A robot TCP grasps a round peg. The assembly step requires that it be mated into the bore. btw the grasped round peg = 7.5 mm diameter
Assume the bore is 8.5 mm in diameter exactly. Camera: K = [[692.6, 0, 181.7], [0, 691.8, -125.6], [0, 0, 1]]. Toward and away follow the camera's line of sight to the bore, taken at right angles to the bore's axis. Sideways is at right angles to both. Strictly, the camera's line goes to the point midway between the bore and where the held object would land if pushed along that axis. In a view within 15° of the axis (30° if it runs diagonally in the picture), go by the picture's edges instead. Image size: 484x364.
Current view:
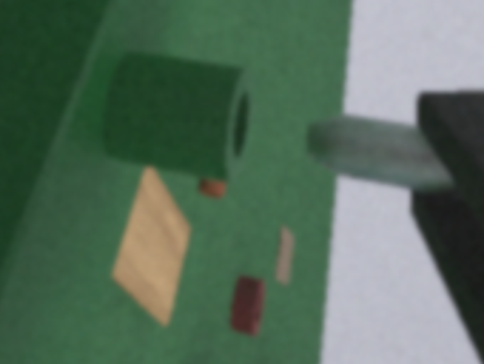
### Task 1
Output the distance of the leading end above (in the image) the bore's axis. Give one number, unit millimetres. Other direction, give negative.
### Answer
-0.2
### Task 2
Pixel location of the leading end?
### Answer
(308,138)
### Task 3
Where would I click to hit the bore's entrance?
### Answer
(241,124)
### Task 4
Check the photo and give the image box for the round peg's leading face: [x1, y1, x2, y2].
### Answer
[305, 122, 310, 154]
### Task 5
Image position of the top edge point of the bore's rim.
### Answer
(245,91)
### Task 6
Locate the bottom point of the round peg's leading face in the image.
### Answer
(306,154)
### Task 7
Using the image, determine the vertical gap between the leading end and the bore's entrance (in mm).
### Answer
8.8
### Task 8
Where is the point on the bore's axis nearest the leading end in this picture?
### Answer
(308,136)
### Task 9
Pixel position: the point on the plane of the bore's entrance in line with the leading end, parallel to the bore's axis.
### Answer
(240,126)
